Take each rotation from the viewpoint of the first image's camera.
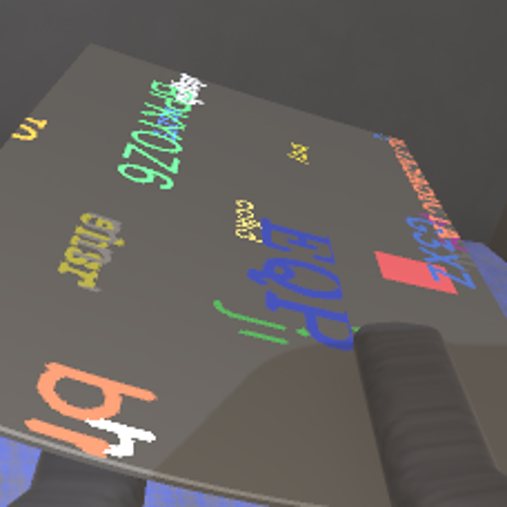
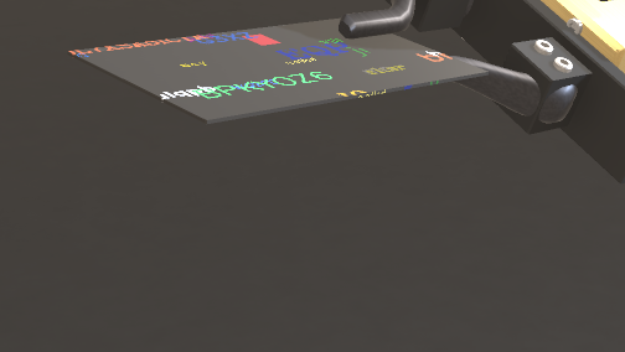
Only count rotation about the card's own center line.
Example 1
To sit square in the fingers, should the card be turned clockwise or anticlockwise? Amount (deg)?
Anticlockwise, 20°
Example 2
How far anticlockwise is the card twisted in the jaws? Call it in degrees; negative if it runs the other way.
-20
